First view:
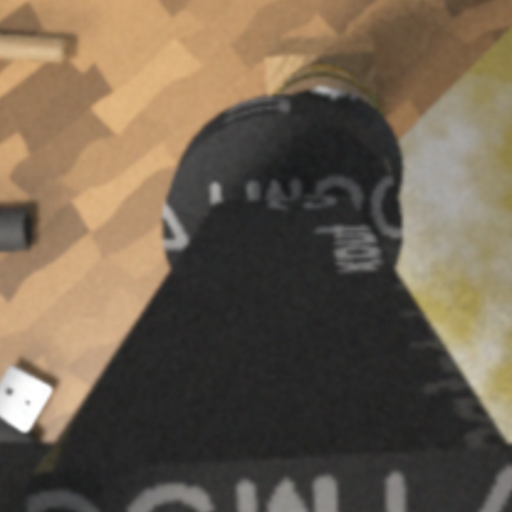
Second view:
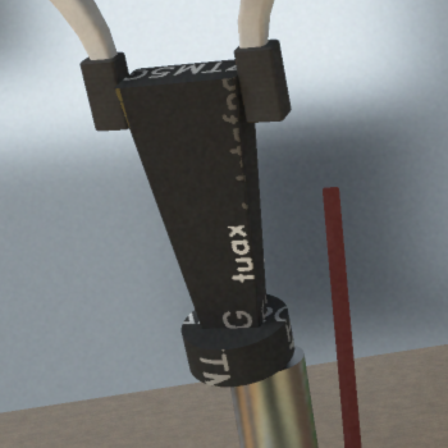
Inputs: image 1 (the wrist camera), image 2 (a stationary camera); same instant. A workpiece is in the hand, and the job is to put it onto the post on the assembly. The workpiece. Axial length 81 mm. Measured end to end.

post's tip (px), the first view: [321, 170]
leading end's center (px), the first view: [283, 203]
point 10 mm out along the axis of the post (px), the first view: [321, 178]
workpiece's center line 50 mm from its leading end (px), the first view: [281, 366]
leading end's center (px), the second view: [242, 356]
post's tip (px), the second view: [265, 358]
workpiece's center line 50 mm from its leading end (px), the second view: [207, 188]
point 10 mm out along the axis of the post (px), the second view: [259, 324]
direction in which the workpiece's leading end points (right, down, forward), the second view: [0.16, 0.93, 0.33]
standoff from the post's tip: 2.5 mm
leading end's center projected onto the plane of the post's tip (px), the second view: [243, 365]
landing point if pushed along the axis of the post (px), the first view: [284, 201]
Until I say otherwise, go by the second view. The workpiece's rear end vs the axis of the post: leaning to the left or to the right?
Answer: left
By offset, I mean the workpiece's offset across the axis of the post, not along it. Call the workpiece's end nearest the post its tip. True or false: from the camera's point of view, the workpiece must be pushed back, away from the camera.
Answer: True
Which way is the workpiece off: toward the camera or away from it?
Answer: Toward the camera, 1.8 mm.
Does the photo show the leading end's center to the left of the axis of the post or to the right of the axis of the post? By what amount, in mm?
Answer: left, 6.1 mm
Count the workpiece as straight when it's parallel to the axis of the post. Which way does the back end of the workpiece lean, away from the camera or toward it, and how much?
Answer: Toward the camera, 9 degrees.
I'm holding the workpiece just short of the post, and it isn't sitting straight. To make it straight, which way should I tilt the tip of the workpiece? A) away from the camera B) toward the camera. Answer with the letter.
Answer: B
